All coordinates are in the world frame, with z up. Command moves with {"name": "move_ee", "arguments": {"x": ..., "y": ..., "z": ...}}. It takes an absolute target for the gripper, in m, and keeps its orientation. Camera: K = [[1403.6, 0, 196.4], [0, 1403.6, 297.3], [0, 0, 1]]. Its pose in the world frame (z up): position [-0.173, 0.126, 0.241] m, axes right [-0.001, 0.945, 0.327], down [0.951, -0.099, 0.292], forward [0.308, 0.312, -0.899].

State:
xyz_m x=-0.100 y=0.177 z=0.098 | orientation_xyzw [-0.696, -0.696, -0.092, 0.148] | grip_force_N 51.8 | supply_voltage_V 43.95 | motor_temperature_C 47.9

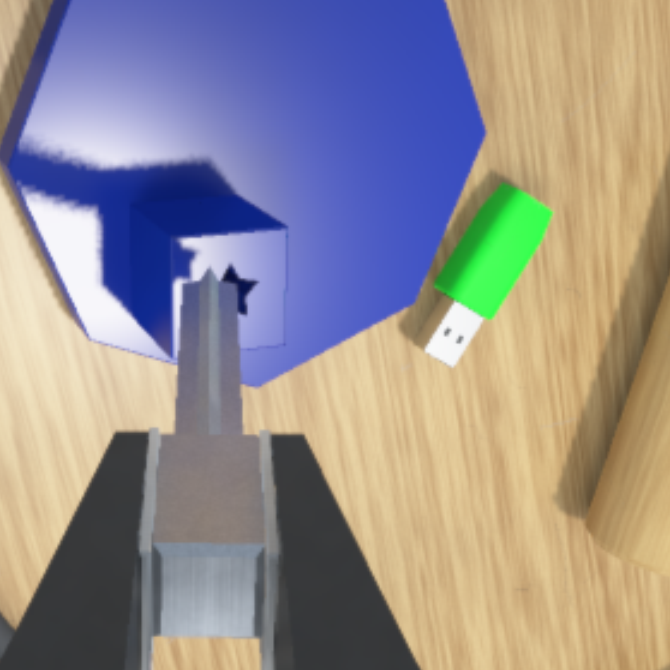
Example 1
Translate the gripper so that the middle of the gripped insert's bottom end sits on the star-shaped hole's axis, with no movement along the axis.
{"name": "move_ee", "arguments": {"x": -0.097, "y": 0.184, "z": 0.098}}
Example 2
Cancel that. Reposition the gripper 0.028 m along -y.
{"name": "move_ee", "arguments": {"x": -0.100, "y": 0.149, "z": 0.098}}
